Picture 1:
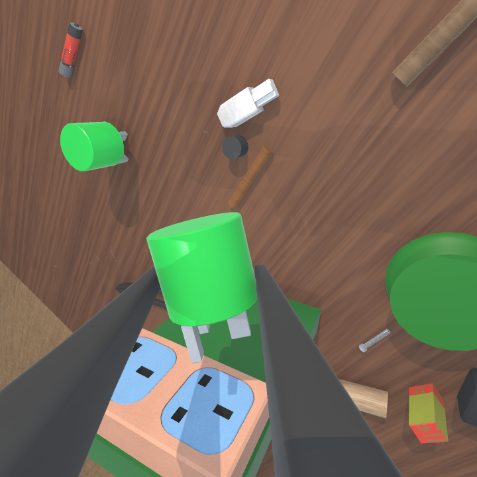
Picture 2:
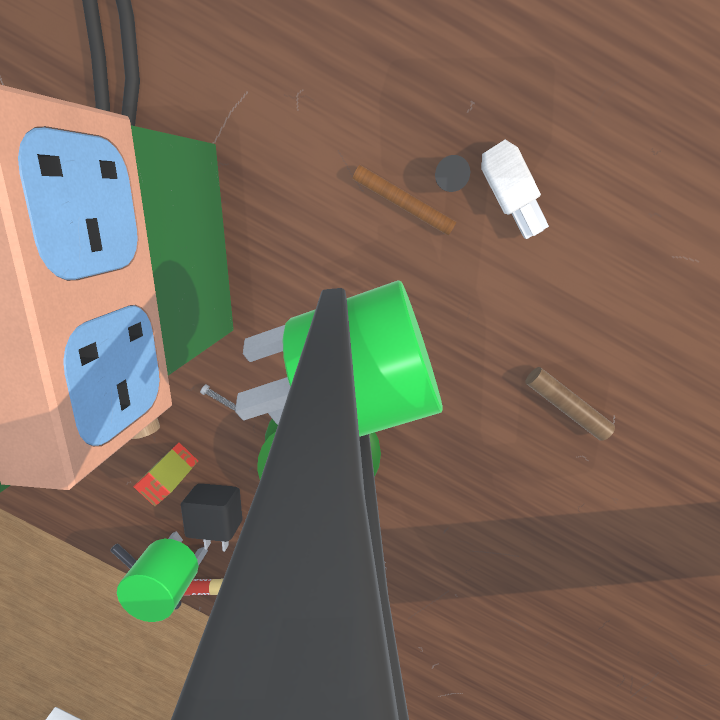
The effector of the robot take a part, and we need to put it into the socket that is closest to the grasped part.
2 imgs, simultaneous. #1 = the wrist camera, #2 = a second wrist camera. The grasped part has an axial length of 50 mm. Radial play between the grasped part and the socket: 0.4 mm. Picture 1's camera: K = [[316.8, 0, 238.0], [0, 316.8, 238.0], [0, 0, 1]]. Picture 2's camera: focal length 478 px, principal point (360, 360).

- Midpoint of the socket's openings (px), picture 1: (209, 404)
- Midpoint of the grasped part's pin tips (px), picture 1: (224, 339)
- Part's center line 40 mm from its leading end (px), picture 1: (200, 248)
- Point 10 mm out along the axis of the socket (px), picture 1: (209, 389)
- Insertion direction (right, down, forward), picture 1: [-0.06, 0.91, 0.41]
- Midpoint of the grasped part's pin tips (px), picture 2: (259, 398)
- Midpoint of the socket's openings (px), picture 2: (119, 372)
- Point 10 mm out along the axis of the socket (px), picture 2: (150, 373)
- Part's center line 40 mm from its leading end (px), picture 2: (388, 356)
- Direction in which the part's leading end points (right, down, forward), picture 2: [-0.94, 0.30, 0.18]
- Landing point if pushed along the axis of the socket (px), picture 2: (123, 390)
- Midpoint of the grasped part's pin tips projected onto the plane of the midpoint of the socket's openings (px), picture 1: (220, 410)
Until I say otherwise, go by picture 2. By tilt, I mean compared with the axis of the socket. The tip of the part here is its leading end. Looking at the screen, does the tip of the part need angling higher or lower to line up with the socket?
Higher
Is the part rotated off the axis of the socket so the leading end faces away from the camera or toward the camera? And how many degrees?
Away, 5°
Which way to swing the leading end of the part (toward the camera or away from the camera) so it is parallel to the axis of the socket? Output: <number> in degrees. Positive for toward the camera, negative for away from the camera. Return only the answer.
+5
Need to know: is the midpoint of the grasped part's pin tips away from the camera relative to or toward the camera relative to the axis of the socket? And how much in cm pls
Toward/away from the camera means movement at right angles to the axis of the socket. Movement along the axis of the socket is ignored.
Away, 0.3 cm
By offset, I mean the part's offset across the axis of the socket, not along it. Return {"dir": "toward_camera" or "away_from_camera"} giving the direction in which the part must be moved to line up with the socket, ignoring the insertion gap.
{"dir": "toward_camera"}
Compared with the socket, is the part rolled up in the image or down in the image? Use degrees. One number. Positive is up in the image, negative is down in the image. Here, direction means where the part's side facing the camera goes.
-27
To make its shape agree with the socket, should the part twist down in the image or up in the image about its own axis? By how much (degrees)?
Up, 27°
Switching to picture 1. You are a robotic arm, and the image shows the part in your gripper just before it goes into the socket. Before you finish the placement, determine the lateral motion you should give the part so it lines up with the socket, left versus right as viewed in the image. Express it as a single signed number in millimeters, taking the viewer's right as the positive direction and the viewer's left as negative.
-5 mm
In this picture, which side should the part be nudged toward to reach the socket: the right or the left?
It should be nudged toward the left.
